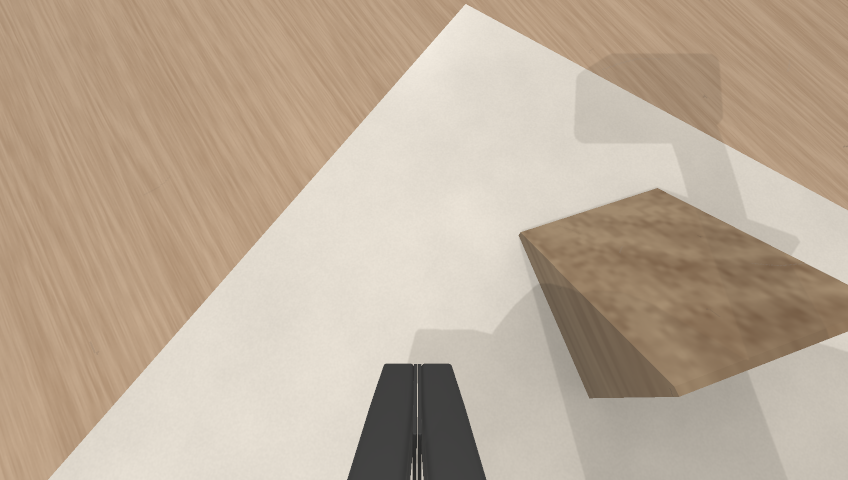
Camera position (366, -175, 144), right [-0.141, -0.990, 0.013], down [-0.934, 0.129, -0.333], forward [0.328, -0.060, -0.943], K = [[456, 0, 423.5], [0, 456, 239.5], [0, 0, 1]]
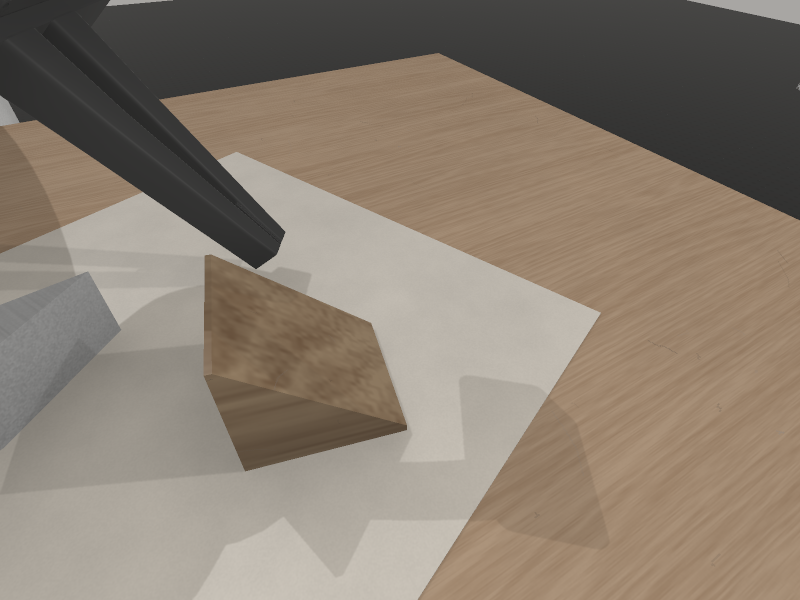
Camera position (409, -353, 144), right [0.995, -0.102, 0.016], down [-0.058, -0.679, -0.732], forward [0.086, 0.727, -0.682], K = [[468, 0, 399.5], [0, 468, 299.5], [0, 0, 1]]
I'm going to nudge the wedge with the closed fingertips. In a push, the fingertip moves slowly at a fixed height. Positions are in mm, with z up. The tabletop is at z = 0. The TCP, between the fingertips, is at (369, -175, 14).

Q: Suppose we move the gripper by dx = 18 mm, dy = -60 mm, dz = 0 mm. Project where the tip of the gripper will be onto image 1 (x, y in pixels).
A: (612, 290)

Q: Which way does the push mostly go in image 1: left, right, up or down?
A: right

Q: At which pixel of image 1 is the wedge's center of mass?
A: (662, 299)

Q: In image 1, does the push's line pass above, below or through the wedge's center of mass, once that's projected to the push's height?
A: Above it

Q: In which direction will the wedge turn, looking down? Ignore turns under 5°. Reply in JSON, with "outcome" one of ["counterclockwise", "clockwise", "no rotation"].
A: {"outcome": "clockwise"}

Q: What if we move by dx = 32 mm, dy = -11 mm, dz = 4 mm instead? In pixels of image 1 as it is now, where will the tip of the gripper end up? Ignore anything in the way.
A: (441, 265)

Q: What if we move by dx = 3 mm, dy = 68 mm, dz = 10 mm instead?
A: (137, 414)

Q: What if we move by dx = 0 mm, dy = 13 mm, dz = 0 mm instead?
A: (368, 393)

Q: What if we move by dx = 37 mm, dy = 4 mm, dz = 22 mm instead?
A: (383, 234)
